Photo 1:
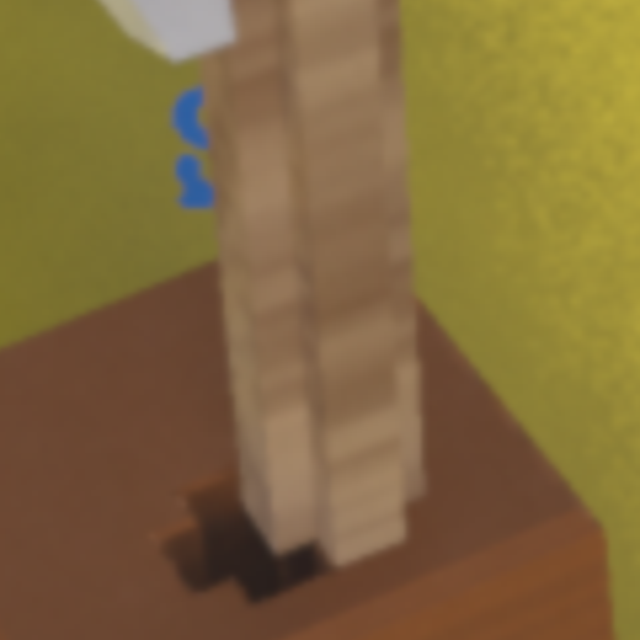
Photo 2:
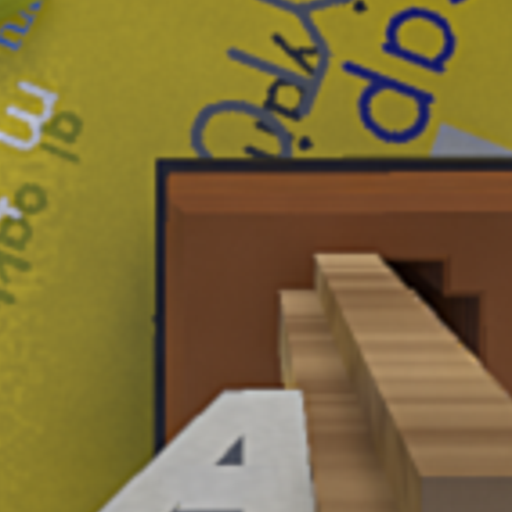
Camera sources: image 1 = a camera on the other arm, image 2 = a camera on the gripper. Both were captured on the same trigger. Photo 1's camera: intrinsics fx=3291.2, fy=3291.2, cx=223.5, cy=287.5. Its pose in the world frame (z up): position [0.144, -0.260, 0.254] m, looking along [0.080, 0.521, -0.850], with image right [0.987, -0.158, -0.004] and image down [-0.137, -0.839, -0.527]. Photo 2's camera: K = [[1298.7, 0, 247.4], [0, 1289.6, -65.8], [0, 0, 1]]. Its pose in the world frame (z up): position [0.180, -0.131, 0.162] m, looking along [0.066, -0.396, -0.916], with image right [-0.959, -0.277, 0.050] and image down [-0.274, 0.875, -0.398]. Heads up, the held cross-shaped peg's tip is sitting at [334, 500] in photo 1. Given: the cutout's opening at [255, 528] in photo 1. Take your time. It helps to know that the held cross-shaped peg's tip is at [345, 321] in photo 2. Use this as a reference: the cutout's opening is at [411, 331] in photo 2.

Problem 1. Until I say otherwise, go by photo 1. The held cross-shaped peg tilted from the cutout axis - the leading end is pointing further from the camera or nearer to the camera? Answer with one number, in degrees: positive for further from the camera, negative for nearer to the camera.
1
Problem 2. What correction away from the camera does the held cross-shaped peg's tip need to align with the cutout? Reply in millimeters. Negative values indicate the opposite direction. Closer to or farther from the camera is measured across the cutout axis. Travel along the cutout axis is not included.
-0.9
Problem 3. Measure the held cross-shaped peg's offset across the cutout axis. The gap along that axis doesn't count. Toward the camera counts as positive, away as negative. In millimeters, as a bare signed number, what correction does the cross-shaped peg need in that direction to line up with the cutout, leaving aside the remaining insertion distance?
0.9
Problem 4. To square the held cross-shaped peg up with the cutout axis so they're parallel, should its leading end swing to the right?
yes
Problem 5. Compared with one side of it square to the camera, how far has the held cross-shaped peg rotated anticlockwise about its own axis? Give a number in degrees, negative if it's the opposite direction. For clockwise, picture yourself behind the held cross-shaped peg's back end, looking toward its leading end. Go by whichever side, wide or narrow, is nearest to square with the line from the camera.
23
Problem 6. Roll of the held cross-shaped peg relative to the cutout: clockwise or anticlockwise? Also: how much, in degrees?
0°
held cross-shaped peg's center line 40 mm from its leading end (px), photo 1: [302, 77]
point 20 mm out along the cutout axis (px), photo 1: [217, 331]
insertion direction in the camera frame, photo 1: [0.14, 0.73, 0.67]
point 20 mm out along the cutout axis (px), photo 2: [458, 384]
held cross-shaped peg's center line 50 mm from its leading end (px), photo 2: [417, 473]
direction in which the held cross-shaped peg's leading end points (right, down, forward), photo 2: [0.00, 0.14, 0.99]
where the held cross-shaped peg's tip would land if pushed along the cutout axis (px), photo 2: [345, 320]
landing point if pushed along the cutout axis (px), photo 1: [334, 505]
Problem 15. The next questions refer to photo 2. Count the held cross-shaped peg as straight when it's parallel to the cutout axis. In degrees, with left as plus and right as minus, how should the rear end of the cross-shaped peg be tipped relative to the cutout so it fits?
-3°
